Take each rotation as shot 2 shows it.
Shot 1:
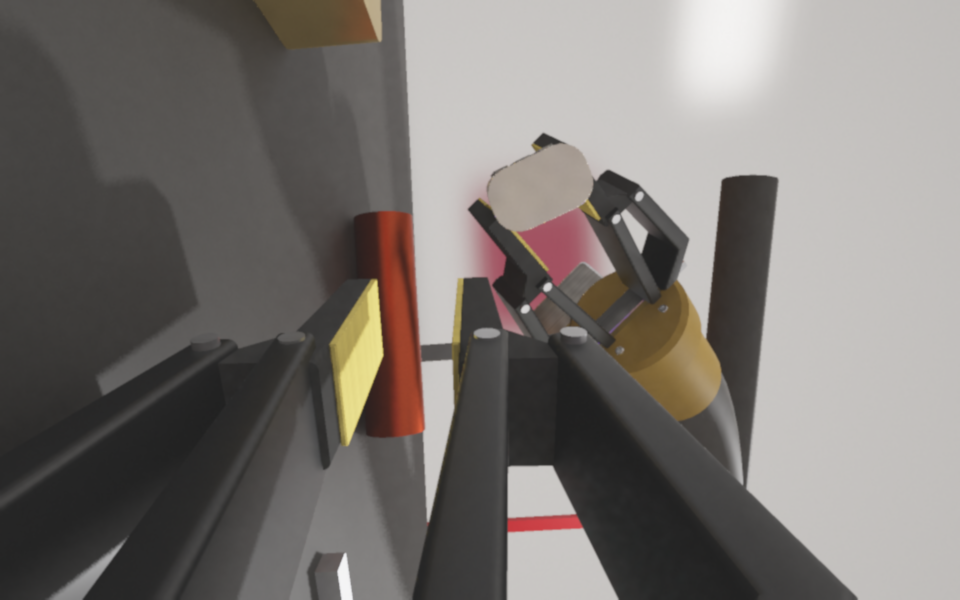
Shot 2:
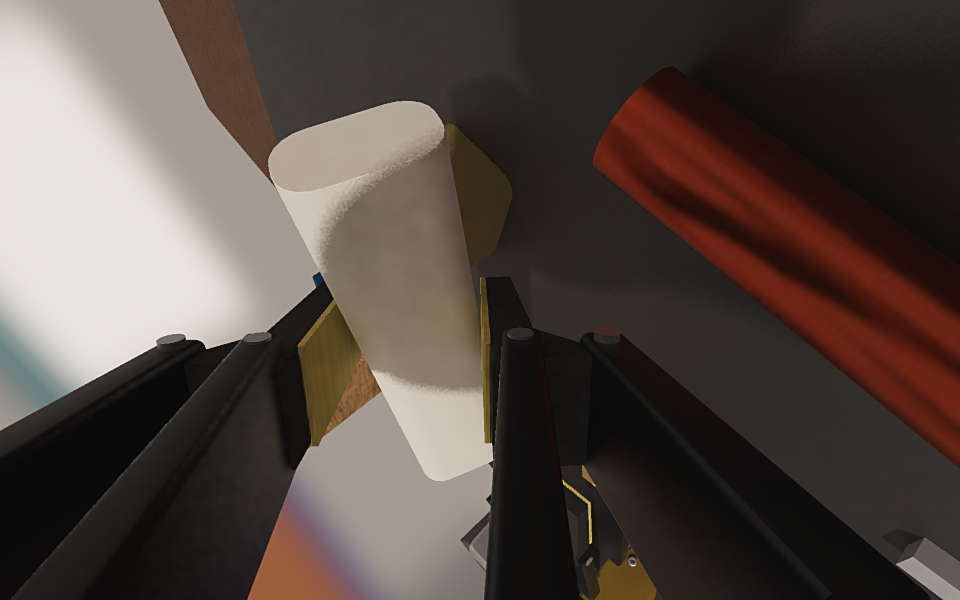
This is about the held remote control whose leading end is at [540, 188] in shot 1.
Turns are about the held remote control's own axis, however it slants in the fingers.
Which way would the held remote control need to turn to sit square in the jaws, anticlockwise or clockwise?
clockwise
